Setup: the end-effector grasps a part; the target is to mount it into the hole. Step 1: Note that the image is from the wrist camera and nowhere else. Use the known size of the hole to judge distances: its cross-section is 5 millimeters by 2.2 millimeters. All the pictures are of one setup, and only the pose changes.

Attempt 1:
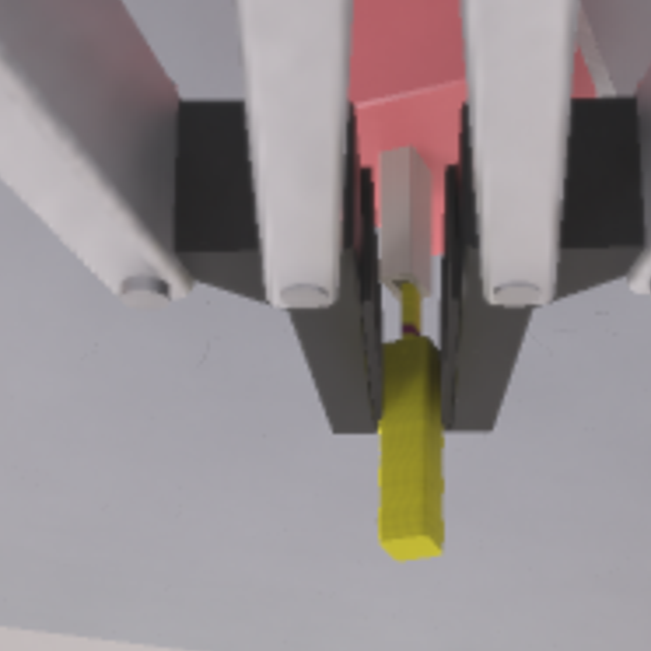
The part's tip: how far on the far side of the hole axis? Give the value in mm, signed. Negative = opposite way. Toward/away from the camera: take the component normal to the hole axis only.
0.4
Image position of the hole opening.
[405, 287]

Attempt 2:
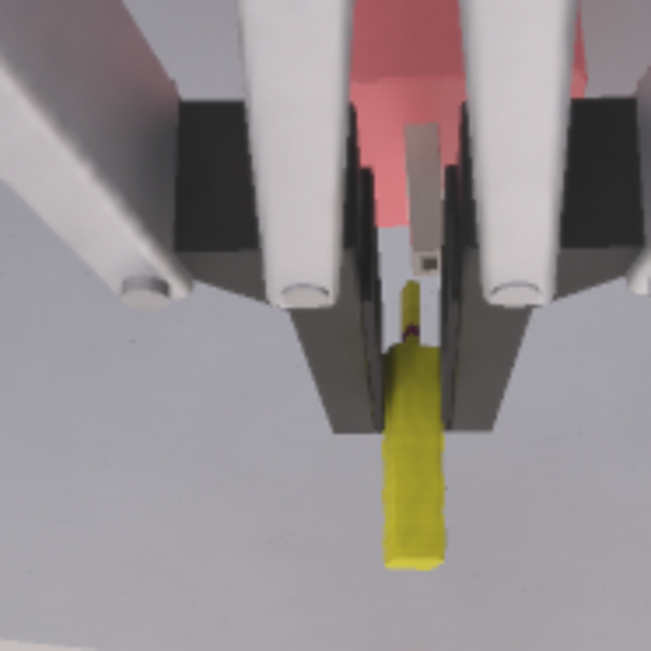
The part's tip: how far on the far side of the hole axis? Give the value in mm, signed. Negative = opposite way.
-3.4
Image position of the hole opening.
[430, 263]

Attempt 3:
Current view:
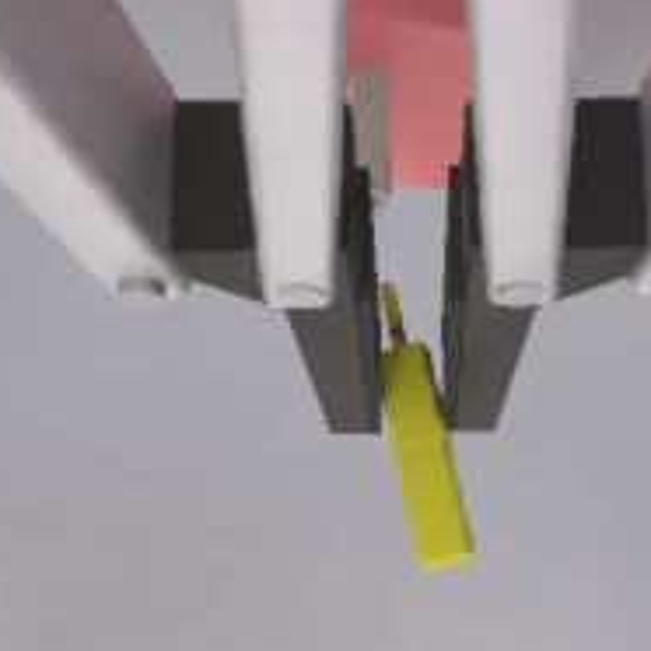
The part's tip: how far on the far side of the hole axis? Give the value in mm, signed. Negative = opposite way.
-0.8
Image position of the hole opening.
[368, 204]

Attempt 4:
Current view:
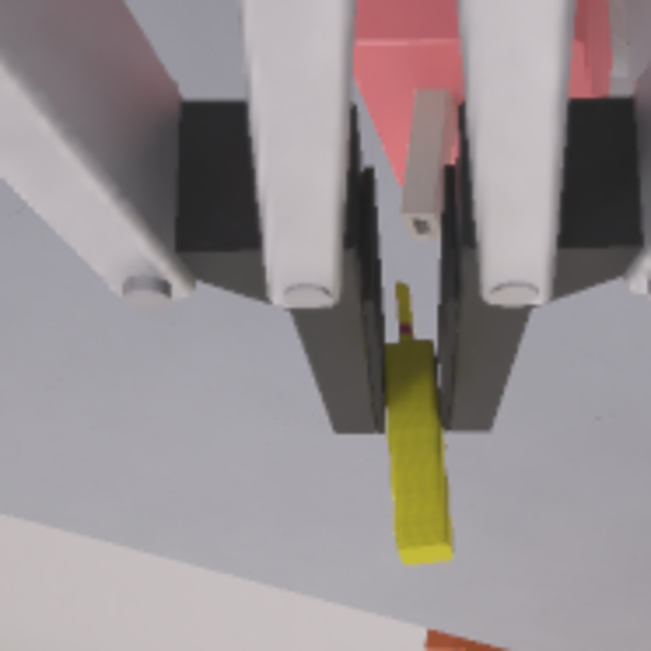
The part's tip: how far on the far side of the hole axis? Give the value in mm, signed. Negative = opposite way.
-3.3
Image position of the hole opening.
[422, 226]

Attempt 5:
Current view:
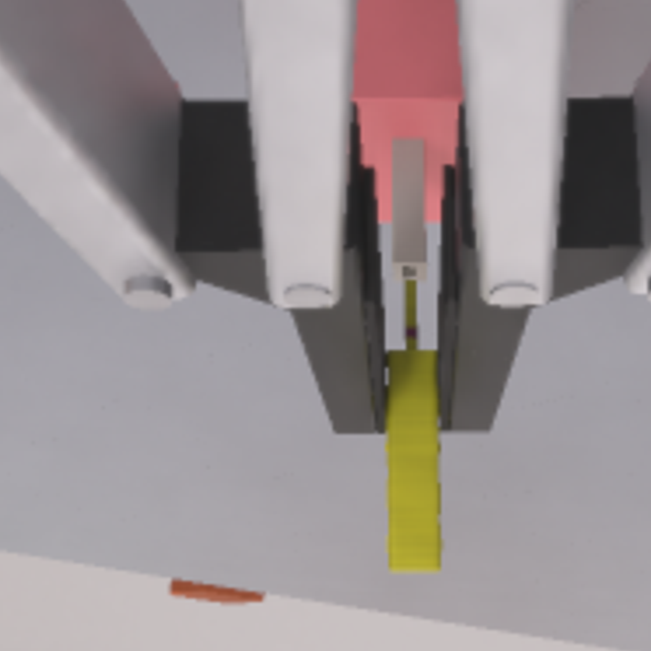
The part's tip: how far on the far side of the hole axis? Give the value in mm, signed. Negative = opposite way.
-16.2
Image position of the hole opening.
[409, 272]
